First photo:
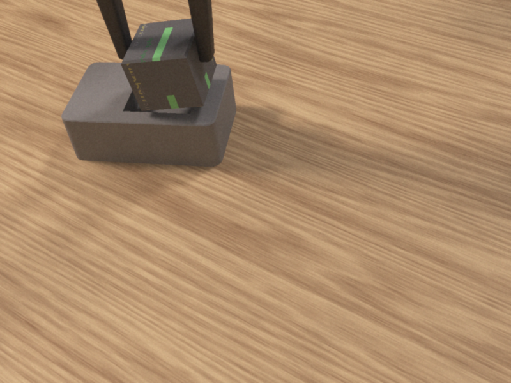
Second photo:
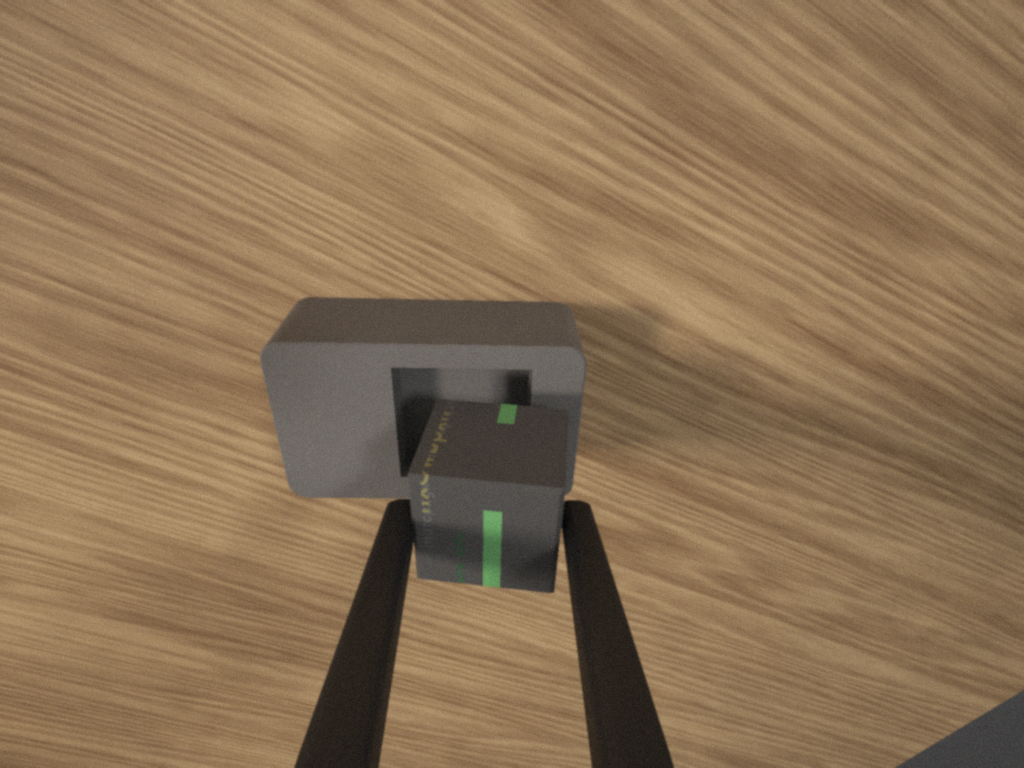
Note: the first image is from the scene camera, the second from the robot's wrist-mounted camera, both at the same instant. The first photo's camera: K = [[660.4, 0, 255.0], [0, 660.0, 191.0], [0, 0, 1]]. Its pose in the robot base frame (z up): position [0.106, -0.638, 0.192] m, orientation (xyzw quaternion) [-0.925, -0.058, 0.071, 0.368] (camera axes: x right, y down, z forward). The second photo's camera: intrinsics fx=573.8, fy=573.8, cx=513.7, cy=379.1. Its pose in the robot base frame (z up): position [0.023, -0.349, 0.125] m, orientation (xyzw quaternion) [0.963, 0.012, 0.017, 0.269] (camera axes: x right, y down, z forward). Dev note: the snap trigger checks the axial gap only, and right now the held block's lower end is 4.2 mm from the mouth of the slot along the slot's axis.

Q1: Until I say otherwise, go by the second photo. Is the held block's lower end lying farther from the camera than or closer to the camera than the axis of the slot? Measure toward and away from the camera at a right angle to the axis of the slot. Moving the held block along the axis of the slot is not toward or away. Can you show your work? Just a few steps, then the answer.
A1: The second photo: leading end at (501, 453), slot at (463, 426)
The first photo: leading end at (180, 88), slot at (165, 90)
Let g be the gap along the axis, d the offset away from the second photo's camera, and s the offset to the right in the second photo
s ≈ 8.6 mm
In the second photo it looks 5.1 mm out along the axis: 0.59 g + 0.81 d - 0.05 s = 5.1
In the first photo it looks -0.7 mm out along the axis: 0.81 g - 0.54 d - 0.24 s = -0.7
Solving: g = 4.2 mm, d = 3.8 mm
So: Farther
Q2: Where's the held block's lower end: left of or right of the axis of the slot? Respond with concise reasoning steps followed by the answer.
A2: Leading end at (501, 453), slot at (463, 426)
Gap along the axis ≈ 4.2 mm
Pushed straight in, it lands at (501, 441)
Its miss has a component of 39.0 px right
Scale that way ≈ 4.54 px/mm
Offset = 39.0 / 4.54 = 8.6 mm
So: Right
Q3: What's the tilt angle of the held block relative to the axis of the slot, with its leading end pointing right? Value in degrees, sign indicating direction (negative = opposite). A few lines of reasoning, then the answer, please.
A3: Leading end at (501, 453)
20 mm back along its center line: (488, 520)
If it were straight, that would be at (502, 520)
The difference has a component of 14.0 px left
At about 5.36 px/mm, that's 14.0 / 5.36 = 2.6 mm
Its tail end leans asin(2.6 / 20) = 7° that way, so its leading end points right
So: 7
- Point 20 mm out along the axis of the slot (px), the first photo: (155, 51)
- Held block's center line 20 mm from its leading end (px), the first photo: (165, 48)
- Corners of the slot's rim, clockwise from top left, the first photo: (141, 69), (205, 70), (190, 113), (122, 111)
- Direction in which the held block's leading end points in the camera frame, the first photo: [0.22, 0.68, 0.70]
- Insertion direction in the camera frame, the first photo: [0.09, 0.69, 0.72]
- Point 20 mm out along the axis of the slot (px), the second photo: (457, 488)
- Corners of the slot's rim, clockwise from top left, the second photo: (390, 367), (532, 369), (526, 477), (400, 476)
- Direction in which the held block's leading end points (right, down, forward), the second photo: [0.10, -0.52, 0.84]
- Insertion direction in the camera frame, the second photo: [-0.03, -0.52, 0.85]
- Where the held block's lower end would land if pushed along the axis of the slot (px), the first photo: (182, 96)
